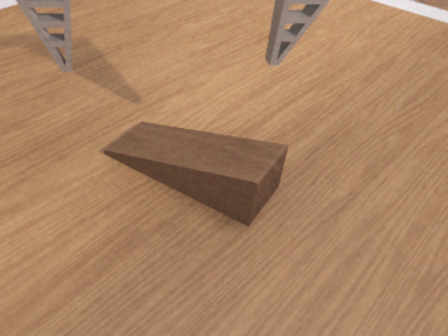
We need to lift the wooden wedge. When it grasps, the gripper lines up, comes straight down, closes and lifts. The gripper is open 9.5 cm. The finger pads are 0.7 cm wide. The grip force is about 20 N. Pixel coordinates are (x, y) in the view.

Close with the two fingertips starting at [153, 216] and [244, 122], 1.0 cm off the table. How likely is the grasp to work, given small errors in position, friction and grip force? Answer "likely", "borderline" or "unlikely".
likely
